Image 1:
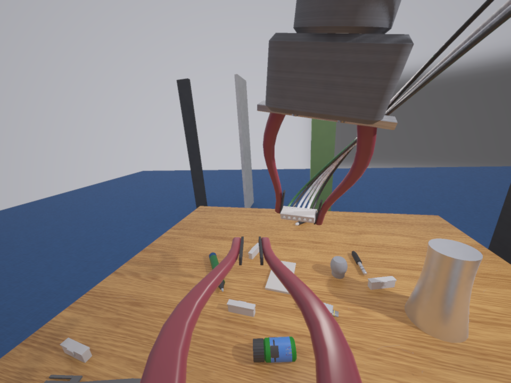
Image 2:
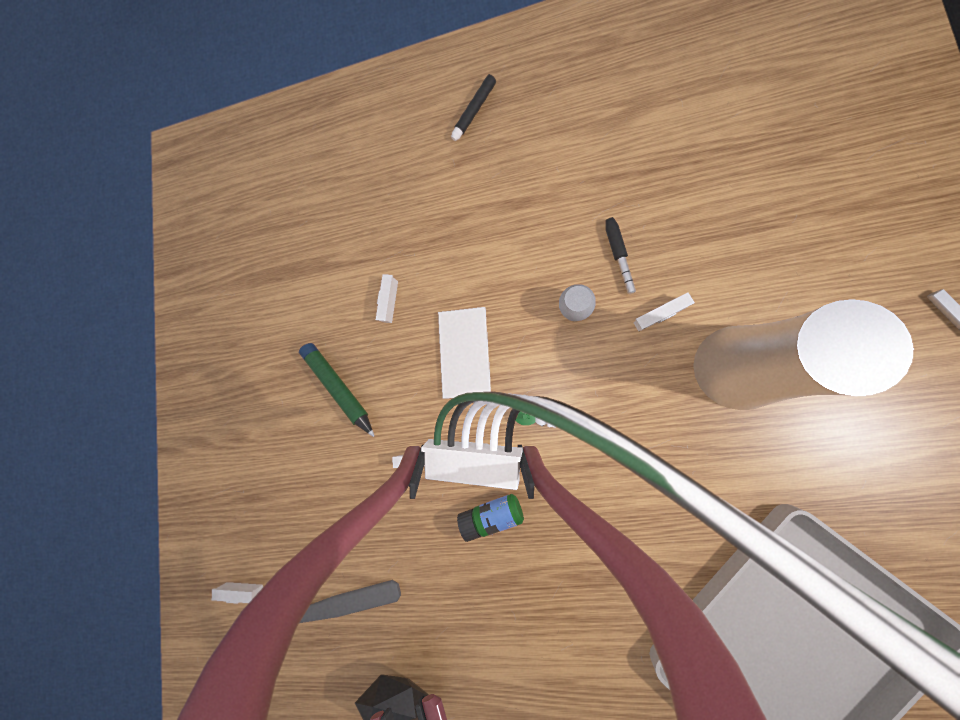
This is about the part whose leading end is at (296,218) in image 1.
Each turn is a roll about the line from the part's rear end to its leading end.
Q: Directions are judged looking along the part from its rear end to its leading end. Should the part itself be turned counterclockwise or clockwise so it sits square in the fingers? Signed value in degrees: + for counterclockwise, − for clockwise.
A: 13.2
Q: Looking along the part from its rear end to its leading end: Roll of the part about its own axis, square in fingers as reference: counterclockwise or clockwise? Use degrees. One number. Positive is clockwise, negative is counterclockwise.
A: 13.2
